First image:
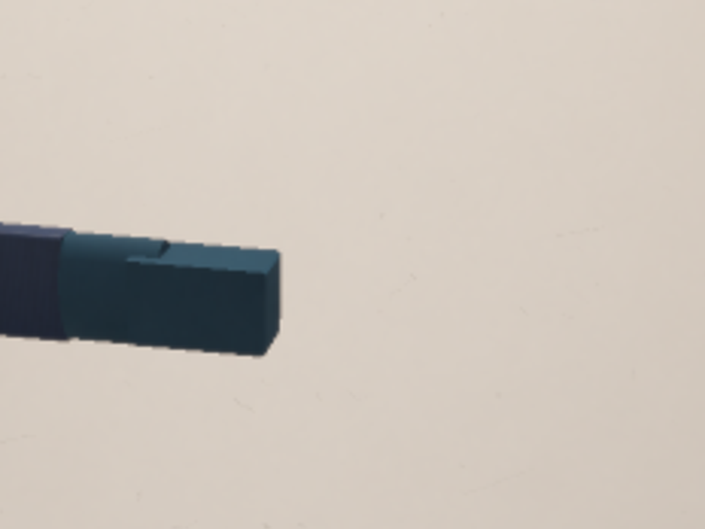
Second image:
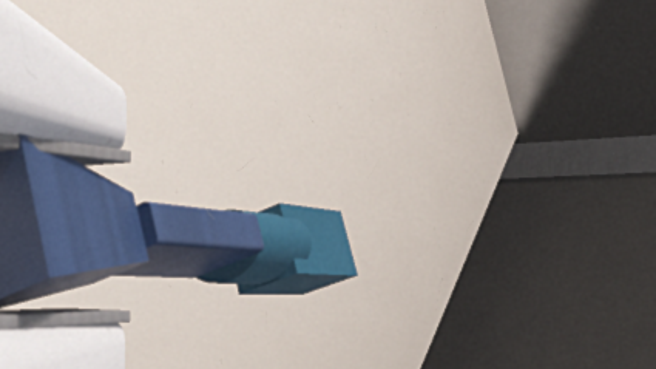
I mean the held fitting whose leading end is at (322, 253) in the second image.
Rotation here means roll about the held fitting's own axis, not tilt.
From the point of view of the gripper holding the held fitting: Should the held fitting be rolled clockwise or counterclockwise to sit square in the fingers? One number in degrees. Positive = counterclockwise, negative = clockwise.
-17.7
